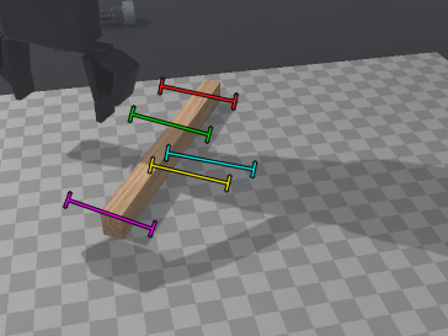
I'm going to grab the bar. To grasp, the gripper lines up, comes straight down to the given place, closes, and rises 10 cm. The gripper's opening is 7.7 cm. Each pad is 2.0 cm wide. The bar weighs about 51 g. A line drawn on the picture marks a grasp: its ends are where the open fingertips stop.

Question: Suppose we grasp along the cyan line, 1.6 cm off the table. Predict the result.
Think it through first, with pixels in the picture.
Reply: Open fingertips: (167, 152) and (253, 169)
Way in: a finger hits the bar at (162, 152).
Answer: A finger hits the bar on the way in.
